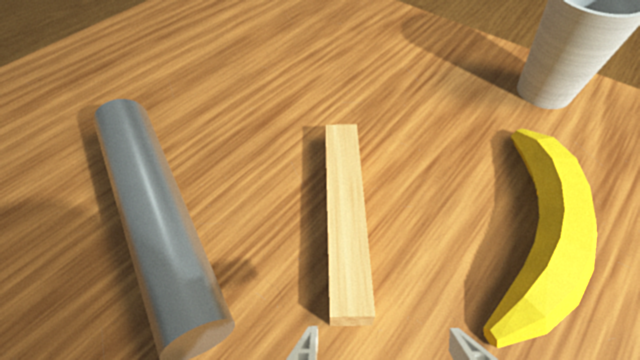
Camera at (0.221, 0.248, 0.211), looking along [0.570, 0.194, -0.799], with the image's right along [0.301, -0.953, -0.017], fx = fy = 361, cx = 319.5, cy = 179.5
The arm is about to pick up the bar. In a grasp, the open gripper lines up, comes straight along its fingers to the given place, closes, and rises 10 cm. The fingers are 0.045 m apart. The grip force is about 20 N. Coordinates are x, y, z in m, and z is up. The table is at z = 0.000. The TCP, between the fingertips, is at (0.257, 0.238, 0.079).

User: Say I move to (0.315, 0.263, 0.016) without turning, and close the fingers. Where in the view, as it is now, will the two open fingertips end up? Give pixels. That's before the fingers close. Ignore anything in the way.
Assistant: (309, 251) and (386, 251)

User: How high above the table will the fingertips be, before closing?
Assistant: 0.016 m

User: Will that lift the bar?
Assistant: Yes.
